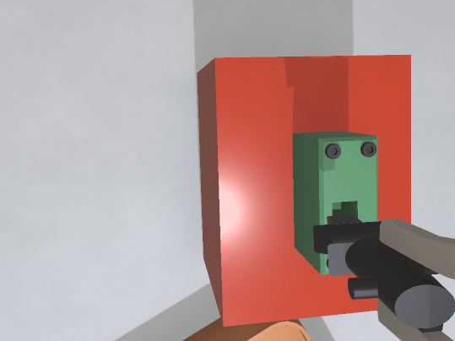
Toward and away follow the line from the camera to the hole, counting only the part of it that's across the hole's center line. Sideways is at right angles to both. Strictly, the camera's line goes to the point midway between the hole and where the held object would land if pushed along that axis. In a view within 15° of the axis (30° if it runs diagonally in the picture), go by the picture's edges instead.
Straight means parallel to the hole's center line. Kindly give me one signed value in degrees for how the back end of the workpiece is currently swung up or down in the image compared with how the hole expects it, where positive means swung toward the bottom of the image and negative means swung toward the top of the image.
+4°

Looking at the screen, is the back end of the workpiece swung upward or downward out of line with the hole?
downward

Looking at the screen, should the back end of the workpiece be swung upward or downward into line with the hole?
upward

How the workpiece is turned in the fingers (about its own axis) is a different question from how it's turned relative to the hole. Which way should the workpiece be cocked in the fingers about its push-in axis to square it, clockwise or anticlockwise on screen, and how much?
clockwise, 4°

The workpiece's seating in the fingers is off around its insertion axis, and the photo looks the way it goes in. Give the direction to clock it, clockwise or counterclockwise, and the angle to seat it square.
clockwise, 4°

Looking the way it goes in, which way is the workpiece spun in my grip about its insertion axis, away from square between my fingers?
Counterclockwise

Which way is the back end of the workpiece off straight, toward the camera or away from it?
Toward the camera, by 7°.

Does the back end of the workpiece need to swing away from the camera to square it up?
Yes

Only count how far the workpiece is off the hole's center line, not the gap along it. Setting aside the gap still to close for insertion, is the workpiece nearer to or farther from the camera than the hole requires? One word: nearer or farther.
nearer

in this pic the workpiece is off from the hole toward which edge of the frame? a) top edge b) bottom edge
b

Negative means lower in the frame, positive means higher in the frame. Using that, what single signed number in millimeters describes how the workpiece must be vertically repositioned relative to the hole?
+5.5 mm
